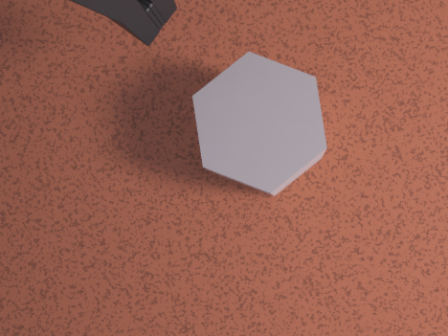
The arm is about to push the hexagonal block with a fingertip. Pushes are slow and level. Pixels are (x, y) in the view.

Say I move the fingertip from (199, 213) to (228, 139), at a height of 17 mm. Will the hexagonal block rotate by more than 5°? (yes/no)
yes
